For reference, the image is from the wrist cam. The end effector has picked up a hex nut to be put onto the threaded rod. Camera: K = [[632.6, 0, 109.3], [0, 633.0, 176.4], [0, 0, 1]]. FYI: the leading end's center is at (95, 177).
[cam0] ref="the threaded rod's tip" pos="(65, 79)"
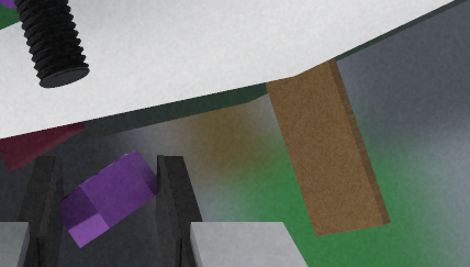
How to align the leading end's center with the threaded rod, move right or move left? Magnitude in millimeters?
0 mm
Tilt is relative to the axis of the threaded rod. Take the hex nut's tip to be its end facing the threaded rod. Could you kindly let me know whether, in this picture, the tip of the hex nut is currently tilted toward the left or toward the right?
The tip is tilted toward the left.
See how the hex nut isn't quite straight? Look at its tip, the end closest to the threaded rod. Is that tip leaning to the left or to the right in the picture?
Left
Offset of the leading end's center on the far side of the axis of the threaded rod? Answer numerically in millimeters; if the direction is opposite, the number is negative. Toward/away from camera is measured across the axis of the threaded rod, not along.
-6
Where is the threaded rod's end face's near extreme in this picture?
(63, 73)
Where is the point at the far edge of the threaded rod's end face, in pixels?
(67, 84)
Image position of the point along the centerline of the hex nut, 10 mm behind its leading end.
(122, 216)
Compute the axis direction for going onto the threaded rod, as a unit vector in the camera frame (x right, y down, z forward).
[-0.30, -0.95, 0.06]
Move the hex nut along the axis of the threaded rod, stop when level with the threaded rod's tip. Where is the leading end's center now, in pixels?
(62, 73)
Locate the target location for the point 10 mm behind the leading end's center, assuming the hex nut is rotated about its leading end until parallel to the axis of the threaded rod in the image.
(109, 223)
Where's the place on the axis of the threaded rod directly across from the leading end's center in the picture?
(96, 179)
